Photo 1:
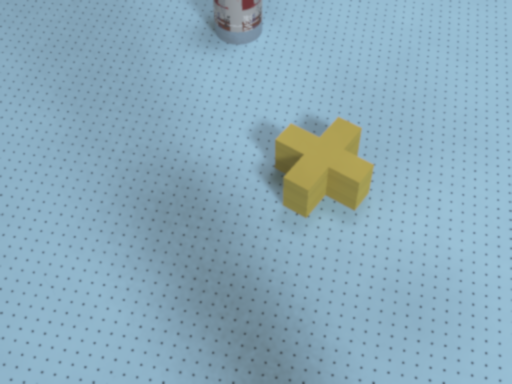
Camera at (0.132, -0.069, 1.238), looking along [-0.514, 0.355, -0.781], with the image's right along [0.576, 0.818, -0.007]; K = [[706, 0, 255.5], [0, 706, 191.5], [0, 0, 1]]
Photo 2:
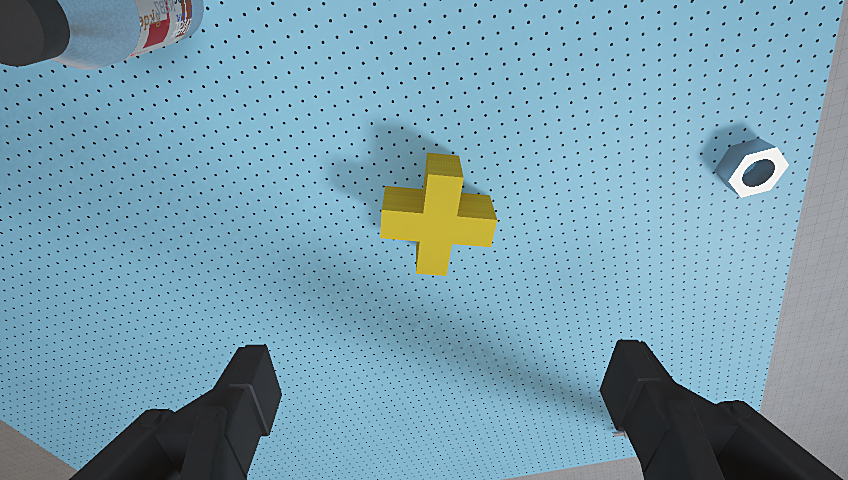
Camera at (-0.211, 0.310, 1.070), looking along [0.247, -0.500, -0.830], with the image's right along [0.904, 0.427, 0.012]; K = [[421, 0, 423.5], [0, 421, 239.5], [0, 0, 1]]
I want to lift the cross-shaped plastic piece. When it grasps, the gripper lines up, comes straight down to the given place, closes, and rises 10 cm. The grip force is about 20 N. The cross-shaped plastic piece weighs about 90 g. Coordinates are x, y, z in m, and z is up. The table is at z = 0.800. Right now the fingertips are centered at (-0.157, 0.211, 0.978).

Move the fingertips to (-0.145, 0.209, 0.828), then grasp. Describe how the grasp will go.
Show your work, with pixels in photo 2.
Open fingertips: (359, 184) and (531, 182)
Their height above the table: 0.028 m
Way in: clear.
The fingers overlap it by 0.007 m from their tips.
Width at the pads: 0.024 m
Once gripped, the pads press on it head-on.
Weight: about 90 g
Center of mass: (437, 215), 0.031 m horizontally from the middle of where it's gripped
The pads can hold that.
Answer: It's held firmly, and lifts cleanly.

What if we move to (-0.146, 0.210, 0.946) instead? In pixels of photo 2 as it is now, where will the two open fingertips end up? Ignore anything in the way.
(322, 314) and (595, 311)
